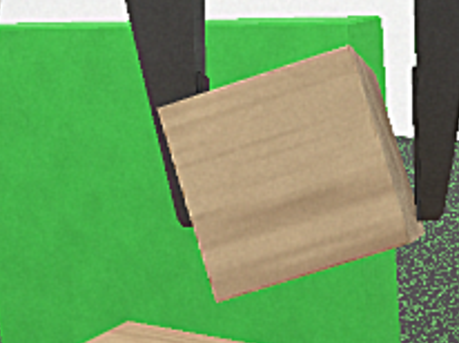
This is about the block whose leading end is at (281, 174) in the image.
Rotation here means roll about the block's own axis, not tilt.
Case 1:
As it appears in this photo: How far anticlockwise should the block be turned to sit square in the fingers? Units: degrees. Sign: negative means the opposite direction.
-15.8
